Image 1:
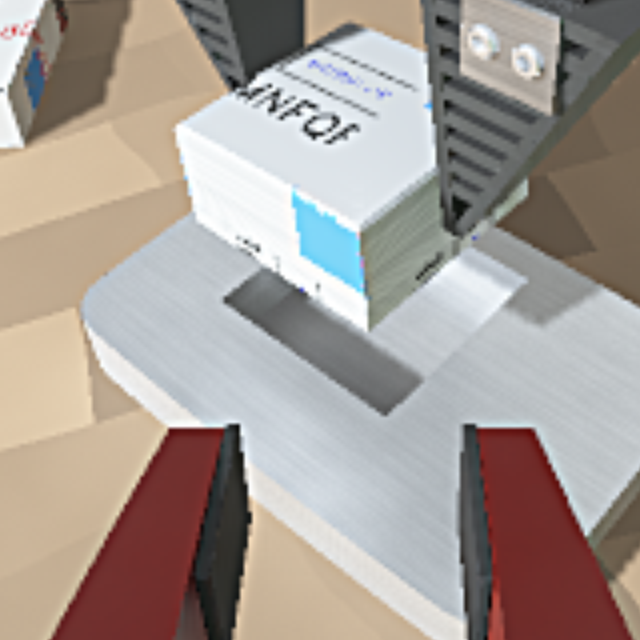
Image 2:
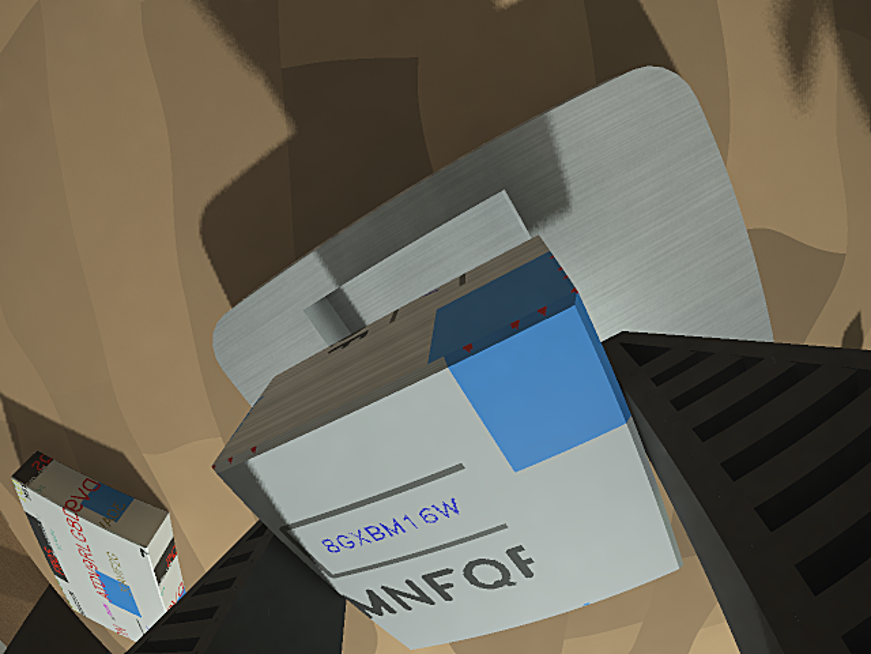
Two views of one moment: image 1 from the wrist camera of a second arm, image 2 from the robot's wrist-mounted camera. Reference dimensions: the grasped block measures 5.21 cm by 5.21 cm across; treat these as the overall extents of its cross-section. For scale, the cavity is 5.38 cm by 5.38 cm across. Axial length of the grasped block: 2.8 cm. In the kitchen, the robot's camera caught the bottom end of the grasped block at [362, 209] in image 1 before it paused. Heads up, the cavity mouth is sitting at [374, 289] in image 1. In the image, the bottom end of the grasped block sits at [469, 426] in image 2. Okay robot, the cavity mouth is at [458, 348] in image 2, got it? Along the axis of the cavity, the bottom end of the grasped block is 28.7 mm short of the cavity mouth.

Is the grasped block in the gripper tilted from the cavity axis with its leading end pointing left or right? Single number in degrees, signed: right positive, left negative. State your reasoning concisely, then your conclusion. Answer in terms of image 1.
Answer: Leading end at [362, 209]
20 mm back along its center line: [355, 137]
If it were straight, that would be at [358, 139]
The difference has a component of 2.8 px left
At about 4.84 px/mm, that's 2.8 / 4.84 = 0.6 mm
Its tail end leans asin(0.6 / 20) = 2° that way, so its leading end points right
Answer: +2
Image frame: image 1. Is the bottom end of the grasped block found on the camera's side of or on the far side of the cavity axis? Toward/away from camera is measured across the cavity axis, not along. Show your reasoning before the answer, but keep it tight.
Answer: Image 1: leading end at [362, 209], cavity at [374, 289]
Image 2: leading end at [469, 426], cavity at [458, 348]
Let g be the gap along the axis, d the offset away from image 1's camera, and s the offset to the right in image 1
s ≈ -2.1 mm
In image 1 it looks 17.8 mm out along the axis: 0.68 g + 0.74 d = 17.8
In image 2 it looks 1.5 mm across the axis (right is positive): -0.95 d + 0.31 s = 1.5
Solving: g = 28.6 mm, d = -2.3 mm
Answer: Camera's side
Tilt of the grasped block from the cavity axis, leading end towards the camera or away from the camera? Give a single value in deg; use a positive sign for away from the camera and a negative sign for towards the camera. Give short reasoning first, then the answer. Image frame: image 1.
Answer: If it were straight, the grasped block would be seen about 47° from end-on
It's seen about 49° from end-on
Its tail end leans 49 - 47 = 2° away from the camera, so its leading end points towards the camera
Answer: -2
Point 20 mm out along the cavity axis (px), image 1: [372, 230]
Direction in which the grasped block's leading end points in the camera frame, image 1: [0.04, 0.67, 0.74]
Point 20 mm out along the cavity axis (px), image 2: [460, 390]
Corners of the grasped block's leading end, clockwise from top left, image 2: [282, 376], [535, 241], [635, 462], [422, 544]
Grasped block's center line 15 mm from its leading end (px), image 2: [469, 482]
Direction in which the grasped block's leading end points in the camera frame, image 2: [0.06, -0.40, 0.92]
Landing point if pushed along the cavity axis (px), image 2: [465, 358]
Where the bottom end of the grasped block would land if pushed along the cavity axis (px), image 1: [366, 296]
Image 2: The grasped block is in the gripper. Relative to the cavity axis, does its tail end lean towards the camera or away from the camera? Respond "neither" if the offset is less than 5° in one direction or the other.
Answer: neither
